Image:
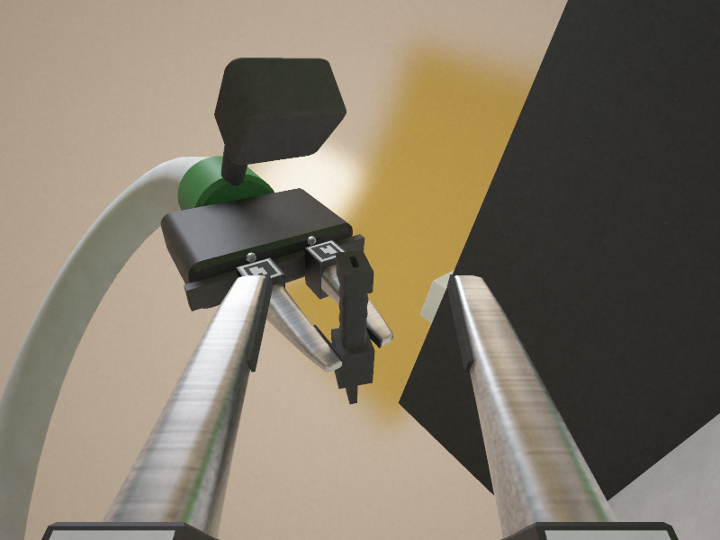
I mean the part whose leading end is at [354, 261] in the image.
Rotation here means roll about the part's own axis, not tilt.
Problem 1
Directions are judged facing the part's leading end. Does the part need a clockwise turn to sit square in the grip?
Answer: no
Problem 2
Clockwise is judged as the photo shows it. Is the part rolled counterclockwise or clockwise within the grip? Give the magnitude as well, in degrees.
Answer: clockwise, 21°
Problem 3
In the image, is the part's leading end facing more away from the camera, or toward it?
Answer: toward
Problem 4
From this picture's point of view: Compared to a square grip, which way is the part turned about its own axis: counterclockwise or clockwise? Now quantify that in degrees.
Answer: clockwise, 21°
